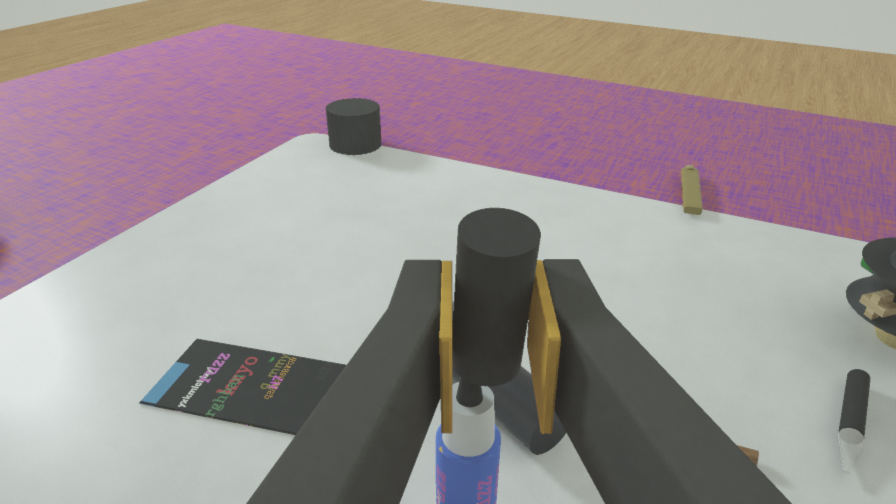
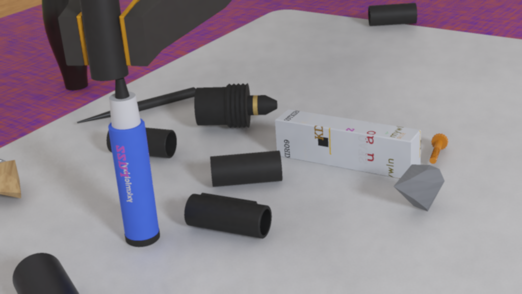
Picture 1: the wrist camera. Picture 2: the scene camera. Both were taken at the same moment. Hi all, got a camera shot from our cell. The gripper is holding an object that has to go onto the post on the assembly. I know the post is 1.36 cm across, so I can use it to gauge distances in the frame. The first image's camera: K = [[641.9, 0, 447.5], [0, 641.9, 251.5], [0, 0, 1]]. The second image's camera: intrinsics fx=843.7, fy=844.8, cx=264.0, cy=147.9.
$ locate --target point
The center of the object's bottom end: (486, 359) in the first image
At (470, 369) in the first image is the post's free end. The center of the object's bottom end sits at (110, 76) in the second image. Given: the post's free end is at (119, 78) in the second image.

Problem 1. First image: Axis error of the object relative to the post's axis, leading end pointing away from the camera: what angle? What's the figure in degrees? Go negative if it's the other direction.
+6
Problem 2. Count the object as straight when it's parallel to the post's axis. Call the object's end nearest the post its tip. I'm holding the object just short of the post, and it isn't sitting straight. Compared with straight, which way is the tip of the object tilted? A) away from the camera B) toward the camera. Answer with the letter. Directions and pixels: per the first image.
A
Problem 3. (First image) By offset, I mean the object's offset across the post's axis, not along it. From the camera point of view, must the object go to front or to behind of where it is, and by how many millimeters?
To front, 2 mm
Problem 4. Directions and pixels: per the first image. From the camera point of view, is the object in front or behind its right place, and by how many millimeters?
Behind, 2 mm
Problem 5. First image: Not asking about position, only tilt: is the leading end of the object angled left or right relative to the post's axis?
Left
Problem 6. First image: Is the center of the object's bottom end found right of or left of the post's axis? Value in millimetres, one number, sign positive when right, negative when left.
+4
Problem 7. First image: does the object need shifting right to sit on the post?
no
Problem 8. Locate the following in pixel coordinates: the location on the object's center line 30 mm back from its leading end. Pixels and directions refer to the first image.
(495, 264)
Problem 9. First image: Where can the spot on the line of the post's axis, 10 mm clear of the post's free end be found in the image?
(471, 337)
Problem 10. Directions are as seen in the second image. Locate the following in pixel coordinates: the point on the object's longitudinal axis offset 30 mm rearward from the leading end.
(101, 11)
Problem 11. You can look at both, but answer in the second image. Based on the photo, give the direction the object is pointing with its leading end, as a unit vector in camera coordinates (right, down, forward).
[0.07, 0.94, 0.33]
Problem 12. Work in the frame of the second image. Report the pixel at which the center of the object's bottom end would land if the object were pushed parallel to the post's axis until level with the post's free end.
(110, 79)
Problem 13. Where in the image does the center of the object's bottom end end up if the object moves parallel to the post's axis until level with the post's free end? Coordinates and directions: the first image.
(485, 364)
